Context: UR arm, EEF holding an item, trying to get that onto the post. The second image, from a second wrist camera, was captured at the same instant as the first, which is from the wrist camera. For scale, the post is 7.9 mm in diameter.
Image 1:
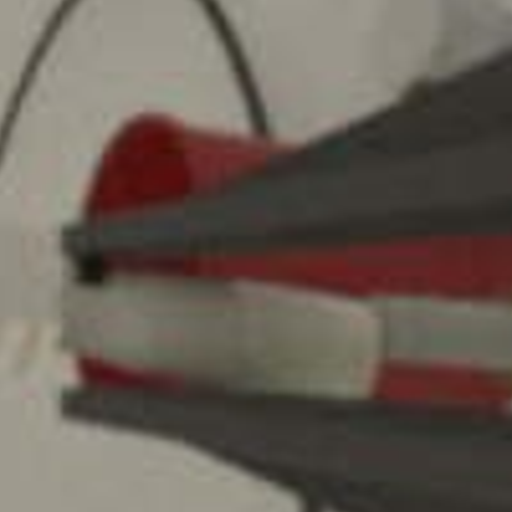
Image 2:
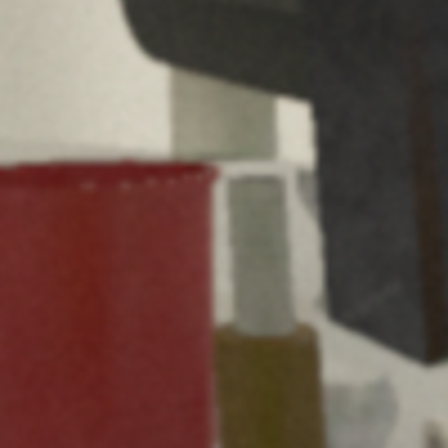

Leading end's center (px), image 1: (352, 361)
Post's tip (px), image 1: (377, 327)
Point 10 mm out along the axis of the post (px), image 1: (304, 321)
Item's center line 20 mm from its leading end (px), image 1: (196, 331)
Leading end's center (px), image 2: (224, 157)
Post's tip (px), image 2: (255, 178)
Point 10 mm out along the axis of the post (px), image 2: (250, 103)
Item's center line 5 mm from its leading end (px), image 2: (223, 120)
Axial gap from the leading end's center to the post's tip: 3.1 mm
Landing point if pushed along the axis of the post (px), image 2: (225, 180)
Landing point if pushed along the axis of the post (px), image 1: (374, 363)

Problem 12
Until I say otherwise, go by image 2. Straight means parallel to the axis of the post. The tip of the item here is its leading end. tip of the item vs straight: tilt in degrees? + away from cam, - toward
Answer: -11°

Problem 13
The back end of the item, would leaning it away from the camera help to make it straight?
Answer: No
